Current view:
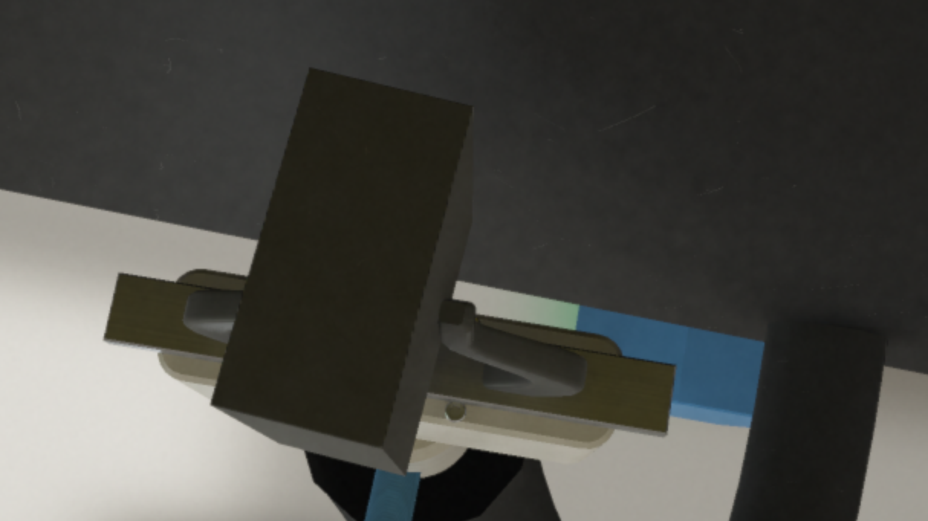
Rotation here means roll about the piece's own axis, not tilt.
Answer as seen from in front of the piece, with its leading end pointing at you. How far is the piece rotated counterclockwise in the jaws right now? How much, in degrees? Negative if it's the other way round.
-4.6
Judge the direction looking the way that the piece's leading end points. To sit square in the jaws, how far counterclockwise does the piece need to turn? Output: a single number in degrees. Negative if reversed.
-4.6
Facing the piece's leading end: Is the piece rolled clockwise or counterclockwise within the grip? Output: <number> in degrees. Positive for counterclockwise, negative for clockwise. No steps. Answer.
-4.6
